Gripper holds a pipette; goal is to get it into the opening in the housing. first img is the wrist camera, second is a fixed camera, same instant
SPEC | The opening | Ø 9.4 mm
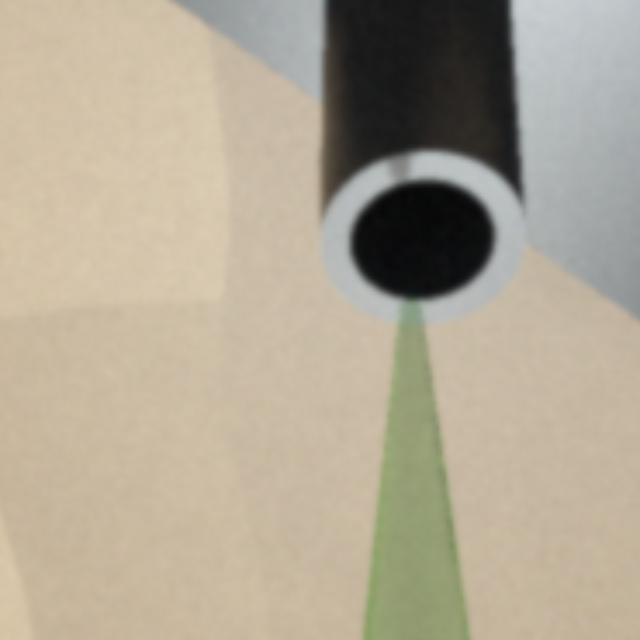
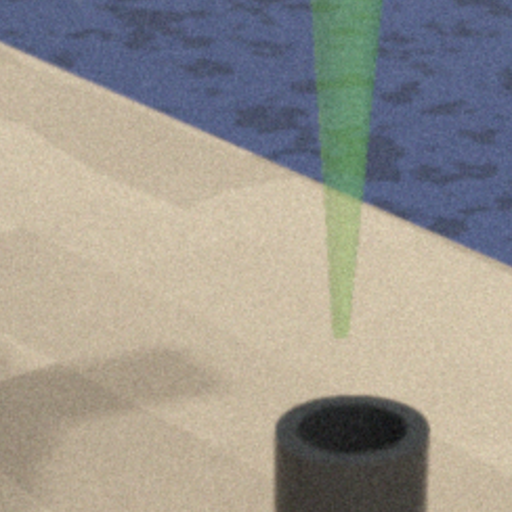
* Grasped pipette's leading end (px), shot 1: (410, 308)
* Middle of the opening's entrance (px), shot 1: (422, 240)
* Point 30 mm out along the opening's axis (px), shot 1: (428, 533)
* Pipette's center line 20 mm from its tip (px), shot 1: (413, 508)
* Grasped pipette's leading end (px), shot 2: (340, 335)
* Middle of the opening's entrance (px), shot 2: (352, 428)
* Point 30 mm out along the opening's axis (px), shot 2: (359, 100)
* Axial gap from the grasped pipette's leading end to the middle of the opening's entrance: 8.7 mm
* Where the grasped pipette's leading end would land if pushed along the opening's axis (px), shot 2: (338, 427)
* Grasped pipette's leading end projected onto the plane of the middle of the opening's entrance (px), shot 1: (409, 230)
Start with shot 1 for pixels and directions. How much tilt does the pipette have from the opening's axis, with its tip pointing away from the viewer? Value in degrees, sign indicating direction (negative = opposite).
0
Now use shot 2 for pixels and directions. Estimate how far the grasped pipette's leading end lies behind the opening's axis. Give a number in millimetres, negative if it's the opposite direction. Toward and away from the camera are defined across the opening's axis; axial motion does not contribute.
+0.2
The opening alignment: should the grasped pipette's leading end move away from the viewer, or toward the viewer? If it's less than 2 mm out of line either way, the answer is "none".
none
